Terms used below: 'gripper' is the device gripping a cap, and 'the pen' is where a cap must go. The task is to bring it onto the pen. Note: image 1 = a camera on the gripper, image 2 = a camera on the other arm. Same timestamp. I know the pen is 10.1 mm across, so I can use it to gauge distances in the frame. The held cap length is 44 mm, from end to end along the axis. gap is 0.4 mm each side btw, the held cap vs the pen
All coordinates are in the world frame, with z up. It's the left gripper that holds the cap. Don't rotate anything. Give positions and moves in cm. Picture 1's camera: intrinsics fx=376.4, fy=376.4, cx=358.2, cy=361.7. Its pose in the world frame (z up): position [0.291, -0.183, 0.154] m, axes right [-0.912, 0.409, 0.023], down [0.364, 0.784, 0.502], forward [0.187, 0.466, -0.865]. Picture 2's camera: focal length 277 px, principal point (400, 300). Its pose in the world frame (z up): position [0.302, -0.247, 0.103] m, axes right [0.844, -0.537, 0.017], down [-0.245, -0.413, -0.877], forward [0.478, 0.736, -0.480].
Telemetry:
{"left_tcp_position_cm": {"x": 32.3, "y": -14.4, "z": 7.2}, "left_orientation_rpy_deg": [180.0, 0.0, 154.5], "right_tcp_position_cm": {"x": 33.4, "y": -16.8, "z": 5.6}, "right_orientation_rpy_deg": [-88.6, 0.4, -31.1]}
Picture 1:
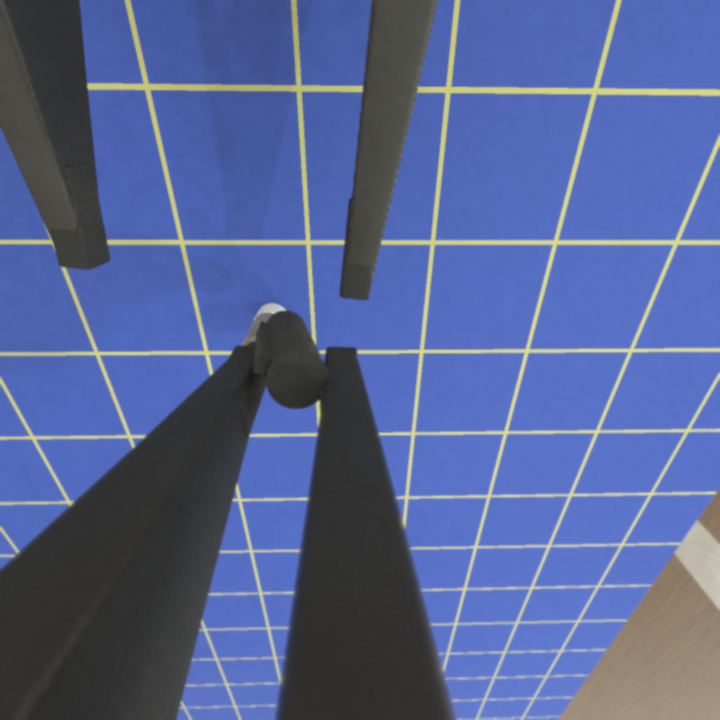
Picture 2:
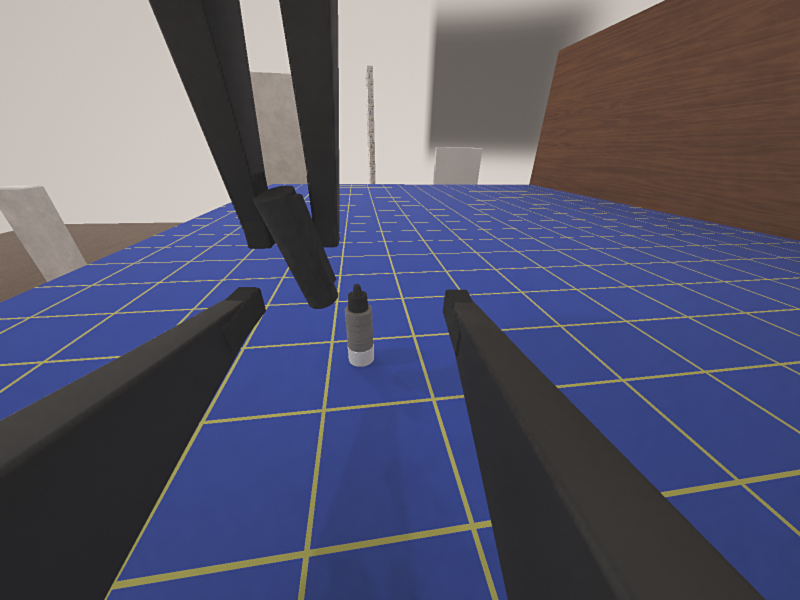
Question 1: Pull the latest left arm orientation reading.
[180.0, 0.0, 154.5]
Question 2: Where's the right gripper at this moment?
{"x": 33.4, "y": -16.8, "z": 5.6}
